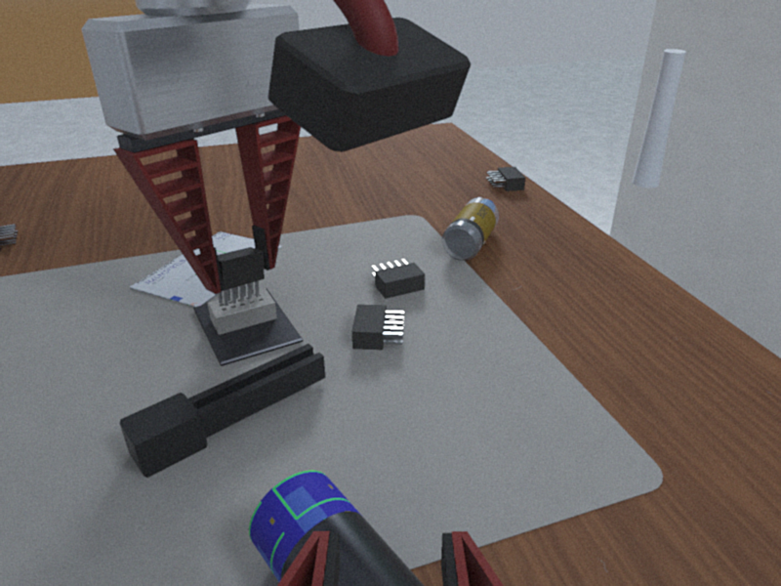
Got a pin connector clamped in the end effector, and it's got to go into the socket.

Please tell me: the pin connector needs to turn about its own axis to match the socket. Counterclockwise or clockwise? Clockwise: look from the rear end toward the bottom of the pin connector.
Clockwise
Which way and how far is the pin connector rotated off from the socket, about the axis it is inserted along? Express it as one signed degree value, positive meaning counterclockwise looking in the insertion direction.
+20°
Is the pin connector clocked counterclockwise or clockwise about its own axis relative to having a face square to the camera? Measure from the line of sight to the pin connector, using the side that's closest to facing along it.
Counterclockwise
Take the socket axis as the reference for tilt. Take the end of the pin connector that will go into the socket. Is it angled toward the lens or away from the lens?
Toward the lens
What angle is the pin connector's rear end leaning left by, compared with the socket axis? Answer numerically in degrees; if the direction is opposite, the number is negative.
-5
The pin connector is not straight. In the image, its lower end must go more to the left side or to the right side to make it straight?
right
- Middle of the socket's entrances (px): [241, 302]
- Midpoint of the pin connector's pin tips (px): [239, 299]
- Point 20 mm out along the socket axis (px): [236, 270]
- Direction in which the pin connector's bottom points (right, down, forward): [-0.04, 0.93, 0.37]
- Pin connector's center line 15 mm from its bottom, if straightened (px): [235, 275]
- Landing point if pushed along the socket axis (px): [239, 302]
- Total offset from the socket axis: 1 mm
